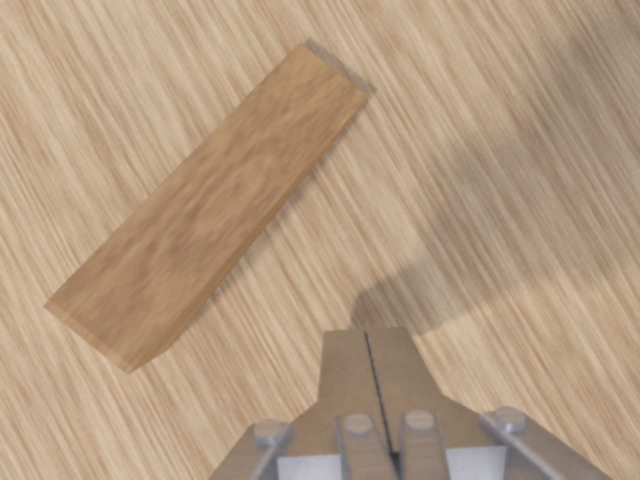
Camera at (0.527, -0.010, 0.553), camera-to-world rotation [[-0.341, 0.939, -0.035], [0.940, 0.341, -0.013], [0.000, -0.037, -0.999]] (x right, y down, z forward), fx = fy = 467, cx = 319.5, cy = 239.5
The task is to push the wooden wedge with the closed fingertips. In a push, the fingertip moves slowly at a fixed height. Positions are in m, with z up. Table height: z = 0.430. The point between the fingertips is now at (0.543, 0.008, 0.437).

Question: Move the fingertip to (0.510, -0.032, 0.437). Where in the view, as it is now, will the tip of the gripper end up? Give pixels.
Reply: (259, 164)

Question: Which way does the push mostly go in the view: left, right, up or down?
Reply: up

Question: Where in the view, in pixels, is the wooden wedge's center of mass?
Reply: (199, 228)

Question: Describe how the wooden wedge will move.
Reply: It slides, and turns counterclockwise by about 30° (seen from above).
